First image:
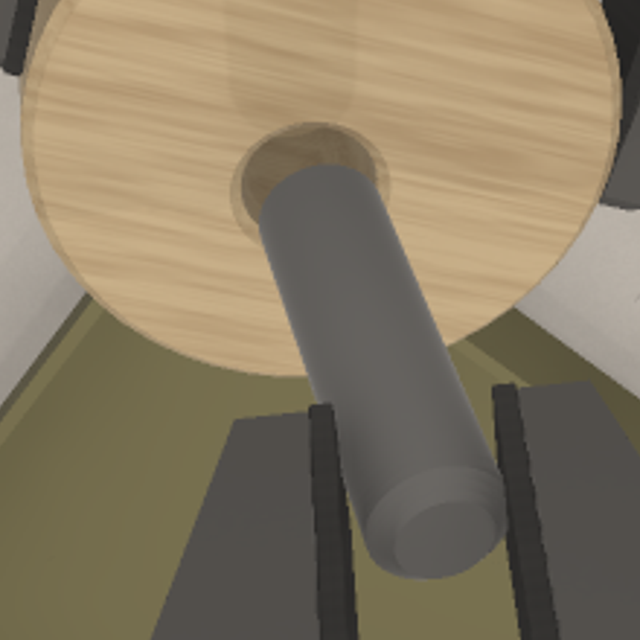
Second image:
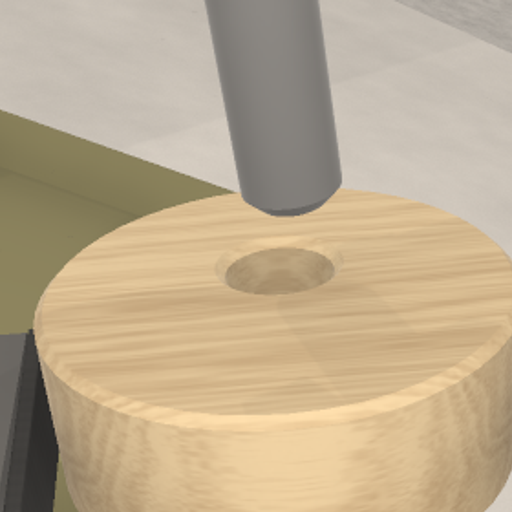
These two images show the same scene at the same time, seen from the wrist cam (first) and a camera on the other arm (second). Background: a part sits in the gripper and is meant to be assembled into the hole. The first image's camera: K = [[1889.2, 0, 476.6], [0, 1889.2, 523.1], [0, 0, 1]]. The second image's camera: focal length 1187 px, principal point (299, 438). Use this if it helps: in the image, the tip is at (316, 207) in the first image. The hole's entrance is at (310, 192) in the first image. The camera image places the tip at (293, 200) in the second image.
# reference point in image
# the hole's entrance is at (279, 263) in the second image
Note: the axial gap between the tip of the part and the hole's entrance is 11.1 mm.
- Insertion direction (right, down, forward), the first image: [-0.18, -0.69, 0.70]
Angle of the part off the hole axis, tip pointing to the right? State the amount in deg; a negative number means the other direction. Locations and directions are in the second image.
4.7
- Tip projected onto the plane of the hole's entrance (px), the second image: (299, 280)
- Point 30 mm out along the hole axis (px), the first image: (349, 370)
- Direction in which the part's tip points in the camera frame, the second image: [0.14, 0.78, 0.60]
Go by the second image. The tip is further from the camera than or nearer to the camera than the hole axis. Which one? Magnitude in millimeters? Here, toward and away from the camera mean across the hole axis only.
5.1 mm nearer
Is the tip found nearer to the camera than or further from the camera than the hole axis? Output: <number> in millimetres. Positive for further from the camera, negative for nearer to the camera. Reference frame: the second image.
-5.1
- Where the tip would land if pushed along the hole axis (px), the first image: (303, 146)
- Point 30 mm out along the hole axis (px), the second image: (260, 35)
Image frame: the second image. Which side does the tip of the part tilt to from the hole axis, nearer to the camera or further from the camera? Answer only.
Further
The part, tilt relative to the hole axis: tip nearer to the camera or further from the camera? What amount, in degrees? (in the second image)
2.1° further
